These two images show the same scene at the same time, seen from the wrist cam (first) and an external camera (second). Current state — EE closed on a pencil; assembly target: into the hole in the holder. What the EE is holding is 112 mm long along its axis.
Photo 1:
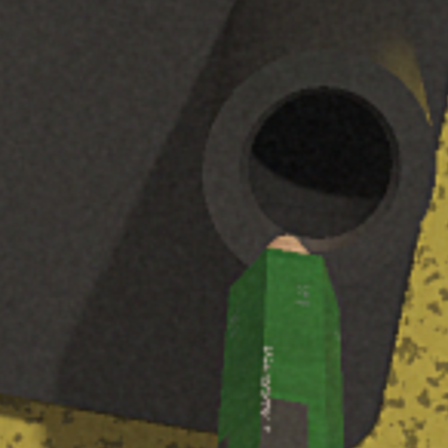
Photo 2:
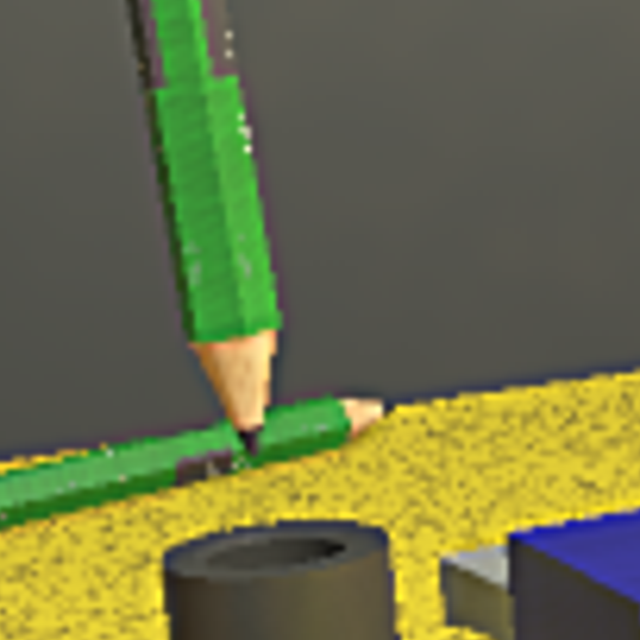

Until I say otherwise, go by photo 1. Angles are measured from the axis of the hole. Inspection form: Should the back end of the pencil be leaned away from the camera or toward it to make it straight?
The back end should be leaned 4° toward the camera.

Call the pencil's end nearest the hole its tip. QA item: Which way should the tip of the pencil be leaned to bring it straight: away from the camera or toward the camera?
The tip should be leaned 4° away from the camera.

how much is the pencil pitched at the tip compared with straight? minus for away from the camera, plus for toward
+4°

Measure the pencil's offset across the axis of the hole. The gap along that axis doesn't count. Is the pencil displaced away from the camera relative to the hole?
Yes

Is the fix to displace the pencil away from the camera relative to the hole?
No

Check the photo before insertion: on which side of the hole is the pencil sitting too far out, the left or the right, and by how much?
The left, 3.3 mm
